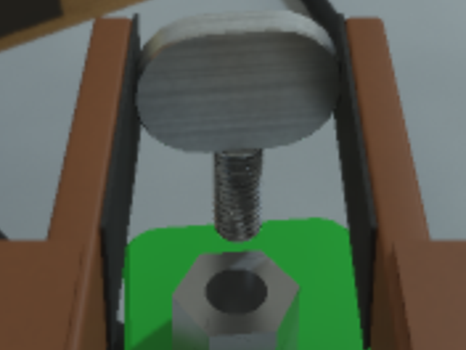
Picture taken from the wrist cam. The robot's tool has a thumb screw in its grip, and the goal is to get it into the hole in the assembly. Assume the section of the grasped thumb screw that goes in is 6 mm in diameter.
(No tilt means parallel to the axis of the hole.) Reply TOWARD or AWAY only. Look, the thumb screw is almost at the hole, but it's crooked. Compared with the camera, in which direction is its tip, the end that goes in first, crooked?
AWAY

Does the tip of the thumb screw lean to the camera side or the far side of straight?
It leans to the far side, by 5.9°.

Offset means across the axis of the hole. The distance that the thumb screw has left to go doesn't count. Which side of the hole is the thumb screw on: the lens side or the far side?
the far side

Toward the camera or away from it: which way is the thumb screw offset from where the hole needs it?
Away
